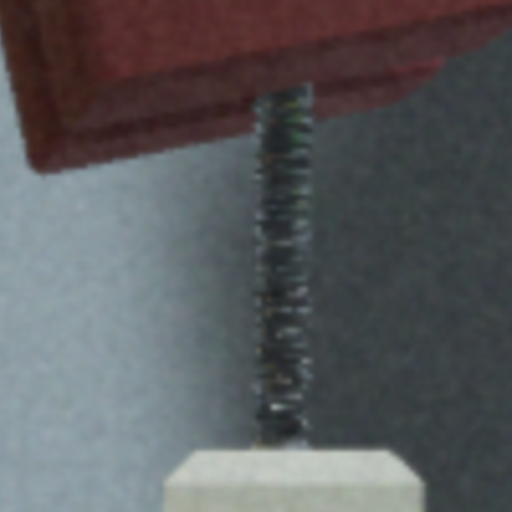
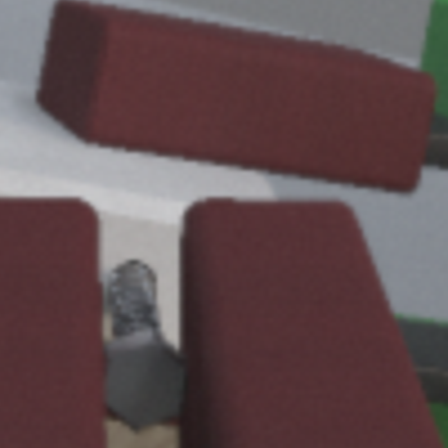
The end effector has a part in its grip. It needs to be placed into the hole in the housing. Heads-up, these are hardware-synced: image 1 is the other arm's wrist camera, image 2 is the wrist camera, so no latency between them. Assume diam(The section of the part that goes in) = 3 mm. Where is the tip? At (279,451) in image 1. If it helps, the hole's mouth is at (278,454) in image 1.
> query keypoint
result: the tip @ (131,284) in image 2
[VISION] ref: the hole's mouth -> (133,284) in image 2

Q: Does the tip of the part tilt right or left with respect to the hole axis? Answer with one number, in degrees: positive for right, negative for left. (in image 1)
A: -1

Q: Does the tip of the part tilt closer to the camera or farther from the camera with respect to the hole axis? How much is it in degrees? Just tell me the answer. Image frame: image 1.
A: 0°

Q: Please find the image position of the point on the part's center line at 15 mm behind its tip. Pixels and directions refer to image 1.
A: (283,137)

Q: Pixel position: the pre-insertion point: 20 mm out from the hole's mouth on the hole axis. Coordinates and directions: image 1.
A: (279,34)

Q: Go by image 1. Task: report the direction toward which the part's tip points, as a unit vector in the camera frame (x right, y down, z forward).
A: [-0.01, 1.00, 0.03]

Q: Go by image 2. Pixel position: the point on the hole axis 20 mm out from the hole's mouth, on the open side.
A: (142,360)

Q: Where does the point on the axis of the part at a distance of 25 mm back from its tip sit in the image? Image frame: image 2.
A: (143,377)

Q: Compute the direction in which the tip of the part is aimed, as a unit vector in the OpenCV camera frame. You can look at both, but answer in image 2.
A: [0.02, 0.00, 1.00]

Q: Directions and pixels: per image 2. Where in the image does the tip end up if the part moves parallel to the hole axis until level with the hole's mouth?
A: (131,283)

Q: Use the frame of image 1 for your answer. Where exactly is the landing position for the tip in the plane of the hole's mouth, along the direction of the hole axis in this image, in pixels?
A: (279,454)
